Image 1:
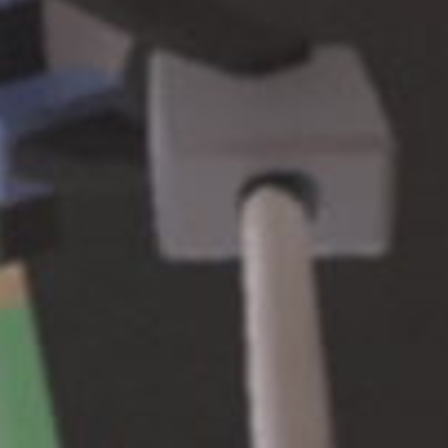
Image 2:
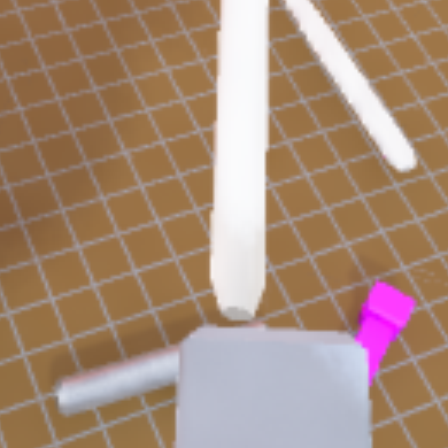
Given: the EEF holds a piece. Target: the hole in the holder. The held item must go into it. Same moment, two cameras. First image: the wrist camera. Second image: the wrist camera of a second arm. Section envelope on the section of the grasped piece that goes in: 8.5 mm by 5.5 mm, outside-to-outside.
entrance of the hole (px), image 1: (280, 200)
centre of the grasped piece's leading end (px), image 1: (273, 200)
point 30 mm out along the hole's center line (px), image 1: (308, 311)
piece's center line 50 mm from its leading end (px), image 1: (291, 416)
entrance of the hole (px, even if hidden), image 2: (266, 378)
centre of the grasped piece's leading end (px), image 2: (236, 314)
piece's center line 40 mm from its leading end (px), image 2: (243, 26)
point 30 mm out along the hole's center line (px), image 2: (267, 152)
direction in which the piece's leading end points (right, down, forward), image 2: [-0.07, 0.84, -0.54]
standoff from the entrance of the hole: 6.9 mm
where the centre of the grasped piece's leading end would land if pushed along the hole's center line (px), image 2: (235, 371)
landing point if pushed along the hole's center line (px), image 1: (267, 178)

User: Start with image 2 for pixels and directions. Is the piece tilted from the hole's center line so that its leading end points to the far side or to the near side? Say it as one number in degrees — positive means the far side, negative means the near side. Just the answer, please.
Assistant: 4

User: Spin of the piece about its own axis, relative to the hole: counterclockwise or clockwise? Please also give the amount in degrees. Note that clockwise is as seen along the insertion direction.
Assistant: clockwise, 19 degrees

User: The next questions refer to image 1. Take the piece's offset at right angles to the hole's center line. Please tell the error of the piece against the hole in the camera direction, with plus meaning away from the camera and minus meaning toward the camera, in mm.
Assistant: -3.9 mm

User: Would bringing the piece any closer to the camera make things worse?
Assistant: Yes
